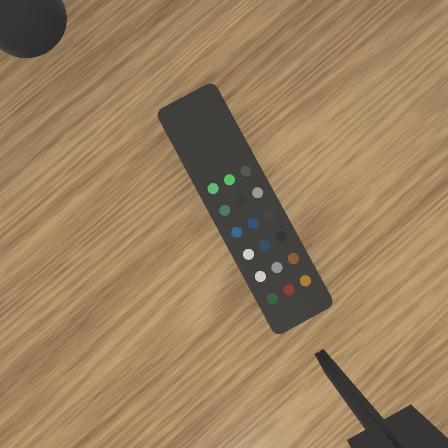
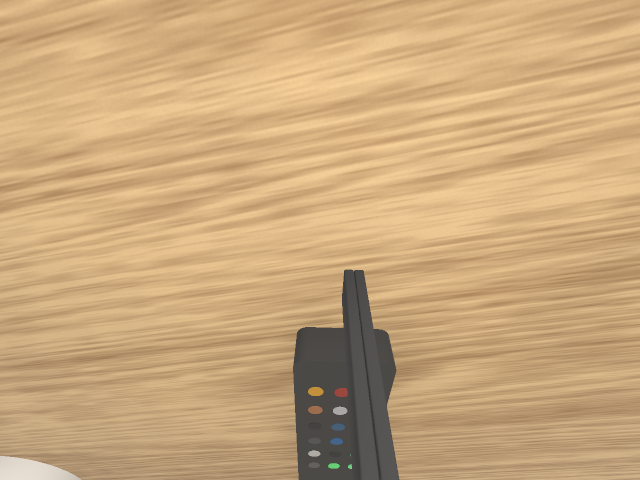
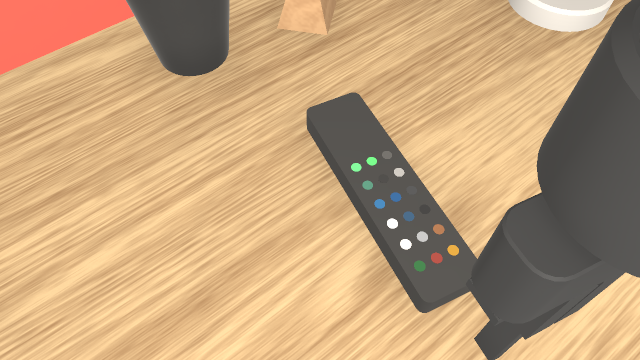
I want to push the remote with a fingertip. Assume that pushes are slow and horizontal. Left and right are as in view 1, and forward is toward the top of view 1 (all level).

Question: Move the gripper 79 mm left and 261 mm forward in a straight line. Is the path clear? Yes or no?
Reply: No
